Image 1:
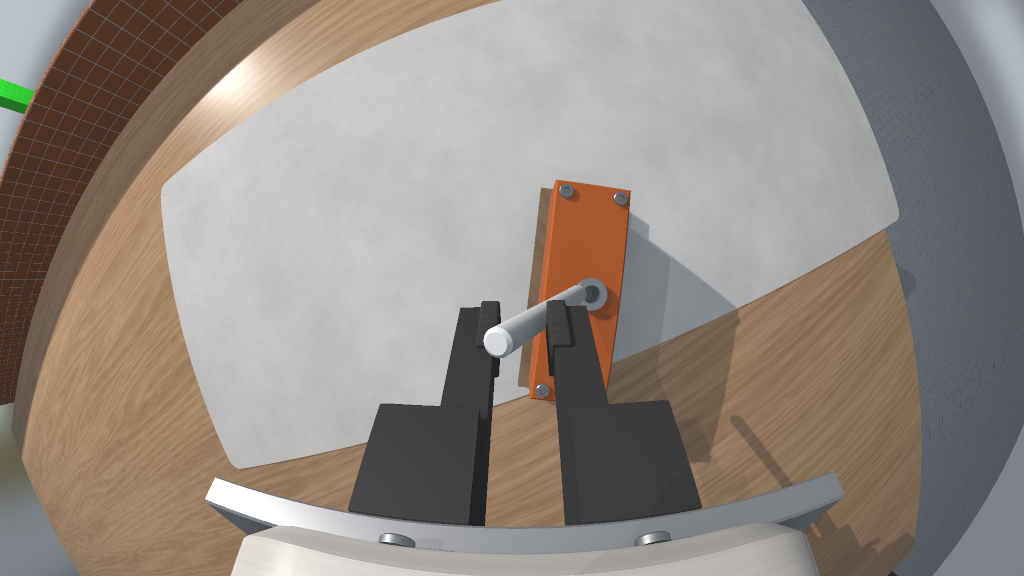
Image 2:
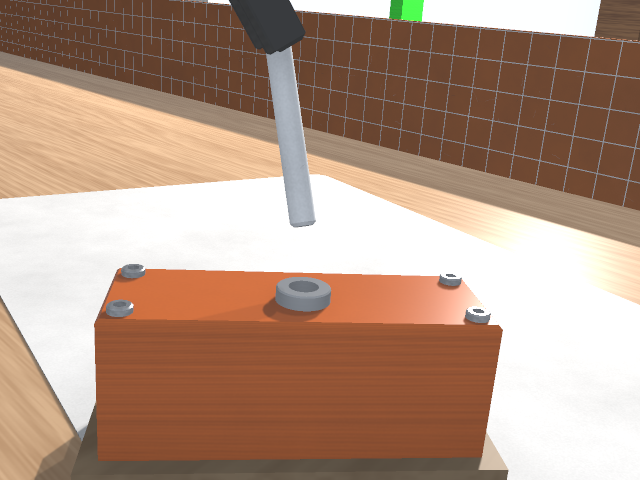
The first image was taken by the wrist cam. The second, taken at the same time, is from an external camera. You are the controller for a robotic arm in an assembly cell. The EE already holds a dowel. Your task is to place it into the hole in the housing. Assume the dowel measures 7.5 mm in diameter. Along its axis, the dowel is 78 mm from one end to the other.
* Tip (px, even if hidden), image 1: (578, 293)
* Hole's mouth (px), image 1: (591, 294)
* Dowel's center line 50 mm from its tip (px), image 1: (537, 318)
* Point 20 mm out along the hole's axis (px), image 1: (600, 295)
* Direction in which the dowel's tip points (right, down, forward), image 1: [0.41, -0.13, 0.90]
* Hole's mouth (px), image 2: (303, 286)
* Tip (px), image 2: (303, 226)
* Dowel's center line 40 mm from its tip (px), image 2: (284, 88)
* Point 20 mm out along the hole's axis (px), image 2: (308, 218)
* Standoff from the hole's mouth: 15 mm
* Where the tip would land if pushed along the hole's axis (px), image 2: (300, 275)
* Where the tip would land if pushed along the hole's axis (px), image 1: (573, 292)

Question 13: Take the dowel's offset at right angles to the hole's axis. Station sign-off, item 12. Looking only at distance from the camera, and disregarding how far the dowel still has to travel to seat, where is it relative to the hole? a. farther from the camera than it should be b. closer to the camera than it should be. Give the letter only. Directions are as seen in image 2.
a

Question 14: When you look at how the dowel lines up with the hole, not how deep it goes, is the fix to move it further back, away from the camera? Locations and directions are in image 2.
No

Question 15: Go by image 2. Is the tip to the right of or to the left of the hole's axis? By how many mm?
Left, 1 mm

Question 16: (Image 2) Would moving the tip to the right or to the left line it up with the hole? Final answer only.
Right

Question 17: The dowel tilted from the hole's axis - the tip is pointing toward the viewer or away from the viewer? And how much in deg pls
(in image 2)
Toward, 20°

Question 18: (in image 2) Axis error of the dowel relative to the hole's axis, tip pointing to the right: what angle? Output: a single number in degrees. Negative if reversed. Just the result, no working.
12

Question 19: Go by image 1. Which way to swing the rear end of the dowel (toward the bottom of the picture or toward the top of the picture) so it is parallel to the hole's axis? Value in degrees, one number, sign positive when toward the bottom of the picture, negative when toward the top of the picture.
-7

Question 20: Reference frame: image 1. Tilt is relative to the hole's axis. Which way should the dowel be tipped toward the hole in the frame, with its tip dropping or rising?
dropping
